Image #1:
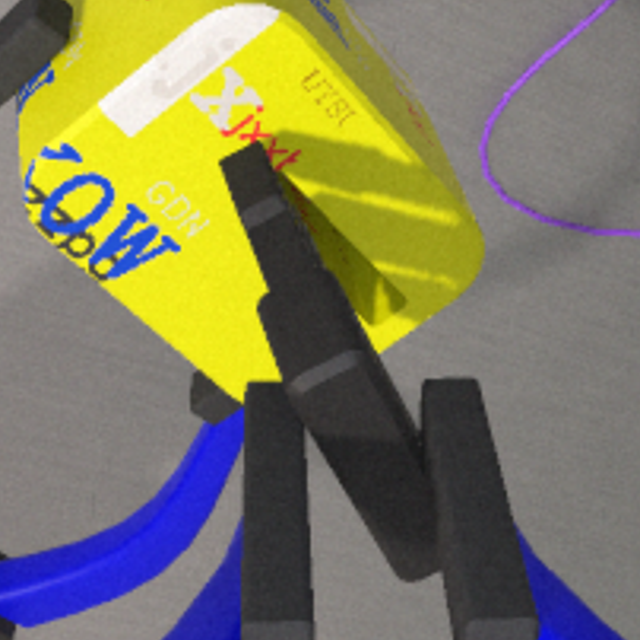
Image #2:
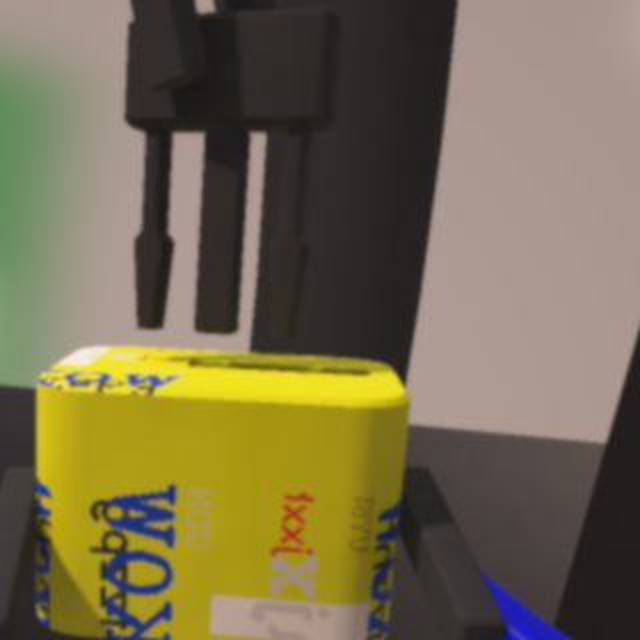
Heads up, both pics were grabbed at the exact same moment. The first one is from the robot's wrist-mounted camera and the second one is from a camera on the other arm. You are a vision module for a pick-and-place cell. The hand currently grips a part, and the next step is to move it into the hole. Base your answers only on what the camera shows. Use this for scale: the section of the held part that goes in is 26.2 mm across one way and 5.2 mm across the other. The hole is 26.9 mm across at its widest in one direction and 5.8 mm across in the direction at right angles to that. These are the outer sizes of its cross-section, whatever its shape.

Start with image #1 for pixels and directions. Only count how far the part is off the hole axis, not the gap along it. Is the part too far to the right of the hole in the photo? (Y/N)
N

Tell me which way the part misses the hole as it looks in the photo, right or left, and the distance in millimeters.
Left, 4.2 millimeters

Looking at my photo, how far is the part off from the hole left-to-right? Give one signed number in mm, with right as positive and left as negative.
-4.2 mm

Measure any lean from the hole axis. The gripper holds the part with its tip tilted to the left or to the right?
The tip is tilted to the left.

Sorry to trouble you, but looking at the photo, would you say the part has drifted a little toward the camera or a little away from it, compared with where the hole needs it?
toward

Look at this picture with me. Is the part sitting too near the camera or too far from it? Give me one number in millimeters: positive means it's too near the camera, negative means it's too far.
+8.4 mm

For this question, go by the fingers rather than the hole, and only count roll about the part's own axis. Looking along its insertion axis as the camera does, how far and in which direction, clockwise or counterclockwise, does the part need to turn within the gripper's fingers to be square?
It needs to turn 24° clockwise in the fingers.

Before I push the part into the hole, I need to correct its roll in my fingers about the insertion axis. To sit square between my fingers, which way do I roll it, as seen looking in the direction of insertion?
Clockwise

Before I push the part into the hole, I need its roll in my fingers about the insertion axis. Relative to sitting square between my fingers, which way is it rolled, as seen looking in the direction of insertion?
Counterclockwise

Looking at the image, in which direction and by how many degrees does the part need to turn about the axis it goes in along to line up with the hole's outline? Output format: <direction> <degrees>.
counterclockwise 14
